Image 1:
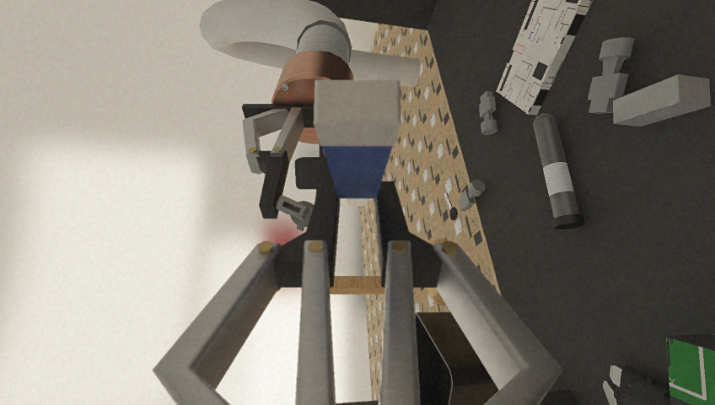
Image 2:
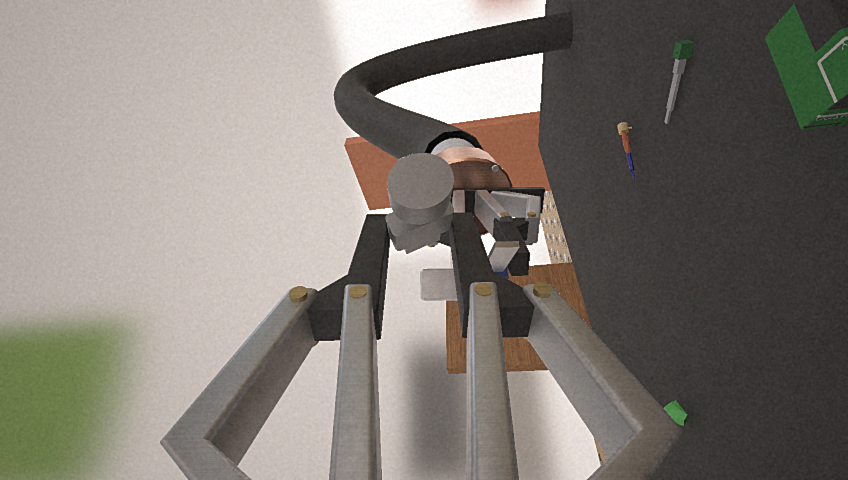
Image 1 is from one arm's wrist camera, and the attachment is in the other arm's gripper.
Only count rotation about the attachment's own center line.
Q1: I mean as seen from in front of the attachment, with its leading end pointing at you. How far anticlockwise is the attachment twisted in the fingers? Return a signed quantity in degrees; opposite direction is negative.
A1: -24
